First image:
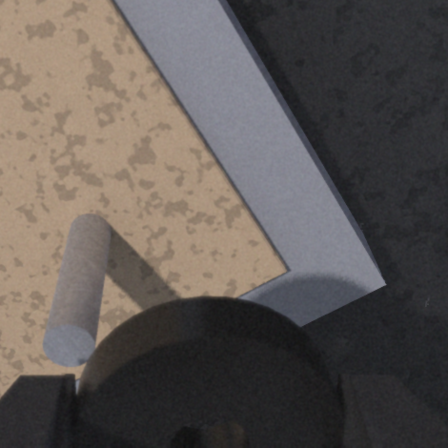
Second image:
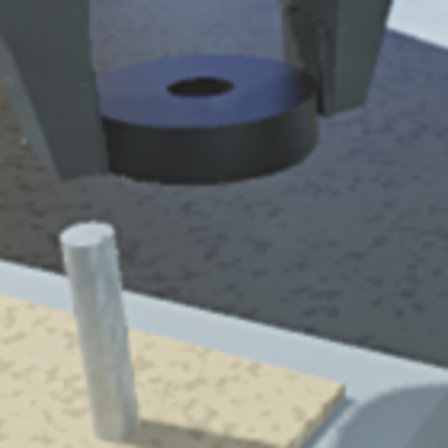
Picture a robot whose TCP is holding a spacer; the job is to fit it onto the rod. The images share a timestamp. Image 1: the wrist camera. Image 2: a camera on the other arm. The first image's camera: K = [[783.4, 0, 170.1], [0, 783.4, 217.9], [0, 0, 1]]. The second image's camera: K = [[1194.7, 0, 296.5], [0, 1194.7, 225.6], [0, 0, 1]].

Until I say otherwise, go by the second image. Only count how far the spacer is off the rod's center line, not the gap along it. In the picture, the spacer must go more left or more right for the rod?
More left

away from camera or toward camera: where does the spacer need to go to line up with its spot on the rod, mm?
toward camera, 5.6 mm

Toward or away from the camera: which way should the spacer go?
Toward the camera

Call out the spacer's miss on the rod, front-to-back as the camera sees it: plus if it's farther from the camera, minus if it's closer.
+5.6 mm

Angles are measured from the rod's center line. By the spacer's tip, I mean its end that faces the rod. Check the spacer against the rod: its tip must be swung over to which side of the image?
Right

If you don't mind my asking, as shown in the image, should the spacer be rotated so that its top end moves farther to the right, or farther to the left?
Its top end should move 3° farther to the left.

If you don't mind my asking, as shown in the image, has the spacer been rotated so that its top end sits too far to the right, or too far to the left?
Its top end sits 3° too far to the right.
